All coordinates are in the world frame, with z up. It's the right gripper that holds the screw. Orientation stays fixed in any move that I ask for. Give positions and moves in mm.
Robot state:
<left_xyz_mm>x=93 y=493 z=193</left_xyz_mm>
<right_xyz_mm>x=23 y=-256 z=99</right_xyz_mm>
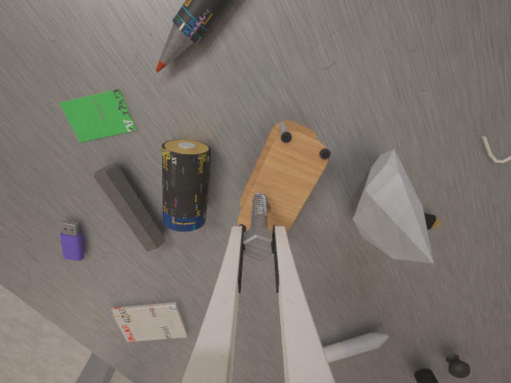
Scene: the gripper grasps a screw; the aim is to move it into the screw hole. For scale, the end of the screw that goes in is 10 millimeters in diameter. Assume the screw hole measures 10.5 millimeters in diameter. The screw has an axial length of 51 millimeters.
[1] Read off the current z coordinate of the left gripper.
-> 193
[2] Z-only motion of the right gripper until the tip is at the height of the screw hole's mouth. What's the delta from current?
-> x=0 y=0 z=-3
